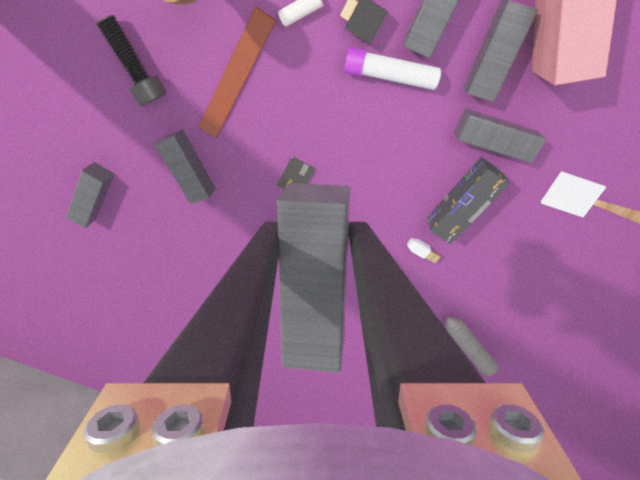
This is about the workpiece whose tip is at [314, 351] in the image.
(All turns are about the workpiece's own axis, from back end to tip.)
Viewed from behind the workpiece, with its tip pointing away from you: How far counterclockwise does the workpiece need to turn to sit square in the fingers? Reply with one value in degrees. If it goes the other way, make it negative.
7
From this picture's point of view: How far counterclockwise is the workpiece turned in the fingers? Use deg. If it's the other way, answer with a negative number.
-7
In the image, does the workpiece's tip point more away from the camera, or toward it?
Away
